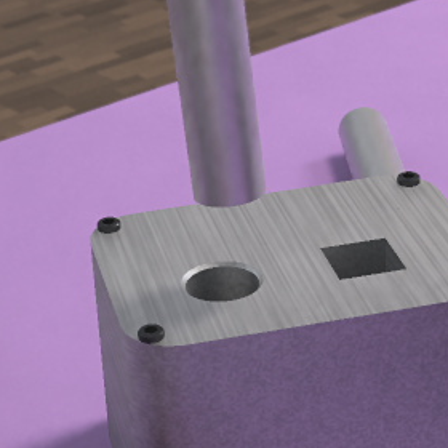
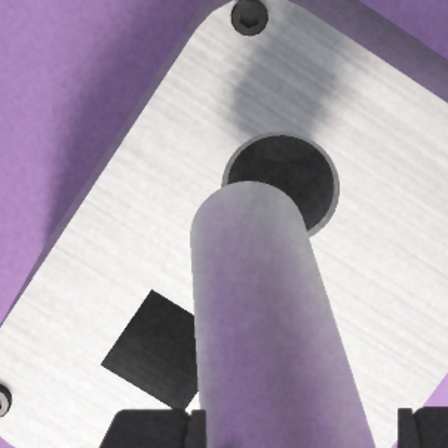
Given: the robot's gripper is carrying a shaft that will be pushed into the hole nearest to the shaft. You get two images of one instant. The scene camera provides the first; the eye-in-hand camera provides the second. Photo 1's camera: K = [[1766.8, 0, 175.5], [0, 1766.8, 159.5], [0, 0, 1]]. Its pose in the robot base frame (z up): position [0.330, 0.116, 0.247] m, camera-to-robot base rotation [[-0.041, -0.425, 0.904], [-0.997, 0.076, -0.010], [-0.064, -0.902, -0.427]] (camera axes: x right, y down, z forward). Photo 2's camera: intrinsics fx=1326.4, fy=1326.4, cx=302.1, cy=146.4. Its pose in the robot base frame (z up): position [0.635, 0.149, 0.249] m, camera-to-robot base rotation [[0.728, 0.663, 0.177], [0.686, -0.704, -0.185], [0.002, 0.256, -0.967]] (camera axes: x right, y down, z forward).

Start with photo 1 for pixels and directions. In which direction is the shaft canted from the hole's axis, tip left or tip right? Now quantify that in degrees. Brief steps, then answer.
Tip at [229, 192]
30 mm back along its center line: [212, 60]
If it were straight, that would be at [222, 63]
The difference has a component of 9.4 px left
At about 4.81 px/mm, that's 9.4 / 4.81 = 2.0 mm
Its back end leans asin(2.0 / 30) = 4° that way, so its tip points right
So: right, 4°
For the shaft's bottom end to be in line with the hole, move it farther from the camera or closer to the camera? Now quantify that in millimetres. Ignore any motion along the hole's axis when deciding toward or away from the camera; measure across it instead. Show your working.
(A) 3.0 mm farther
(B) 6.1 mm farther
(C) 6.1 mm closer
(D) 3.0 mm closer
Photo 1: tip at [229, 192], hole at [222, 281]
Photo 2: tip at [247, 236], hole at [280, 188]
Let g be the gap along the axis, d the offset away from photo 1's camera, and s the offset to the right in photo 1
s ≈ 2.8 mm
In photo 1 it looks 18.8 mm out along the axis: 0.87 g + 0.49 d = 18.8
In photo 2 it looks -4.1 mm across the axis (right is positive): 0.74 d - 0.68 s = -4.1
Solving: g = 23.3 mm, d = -3.0 mm
So: A
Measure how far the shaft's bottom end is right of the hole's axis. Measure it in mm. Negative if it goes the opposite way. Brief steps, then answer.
Tip at [229, 192], hole at [222, 281]
Gap along the axis ≈ 23.2 mm
Pushed straight in, it lands at [235, 286]
Its miss has a component of 12.9 px right
Scale that way ≈ 4.53 px/mm
Offset = 12.9 / 4.53 = 2.8 mm
So: 2.8
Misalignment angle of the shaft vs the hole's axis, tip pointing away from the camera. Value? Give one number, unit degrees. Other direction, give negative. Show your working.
Tip at [229, 192]
30 mm back along its center line: [212, 60]
If it were straight, that would be at [222, 63]
The difference has a component of 4.1 px farther from the camera
At about 1.82 px/mm, that's 4.1 / 1.82 = 2.3 mm
Its back end leans asin(2.3 / 30) = 4° that way, so its tip points closer to the camera
So: -4
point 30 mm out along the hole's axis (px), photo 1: [214, 158]
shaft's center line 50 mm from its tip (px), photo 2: [278, 400]
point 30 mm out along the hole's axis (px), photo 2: [277, 254]
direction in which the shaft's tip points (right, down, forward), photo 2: [-0.10, -0.26, 0.96]
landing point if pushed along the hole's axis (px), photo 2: [253, 187]
